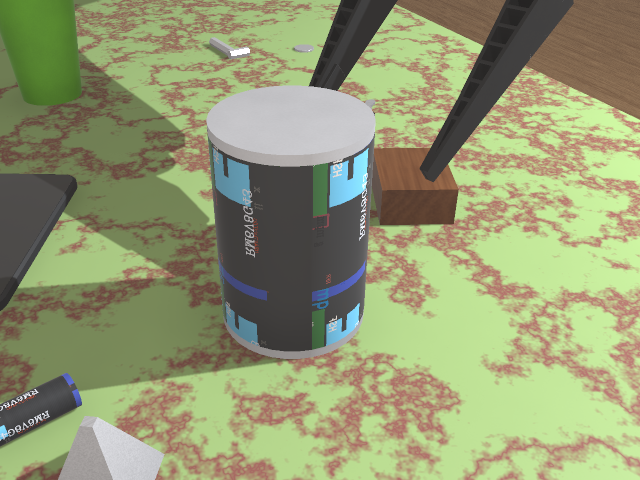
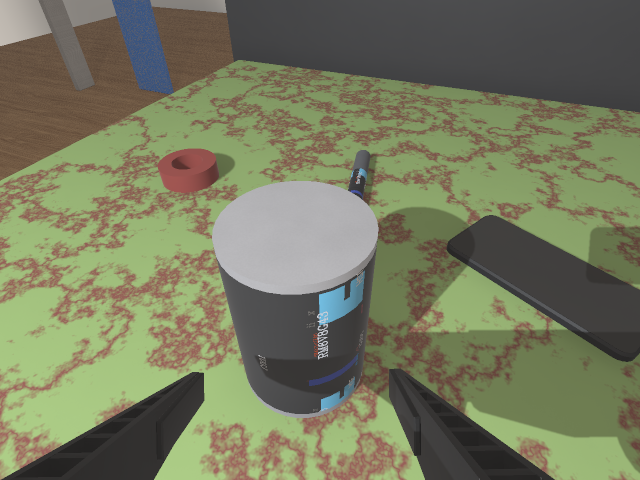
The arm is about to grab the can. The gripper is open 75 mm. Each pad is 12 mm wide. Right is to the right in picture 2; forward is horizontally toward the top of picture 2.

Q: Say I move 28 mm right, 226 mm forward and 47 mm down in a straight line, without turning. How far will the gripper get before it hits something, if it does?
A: About 36 mm
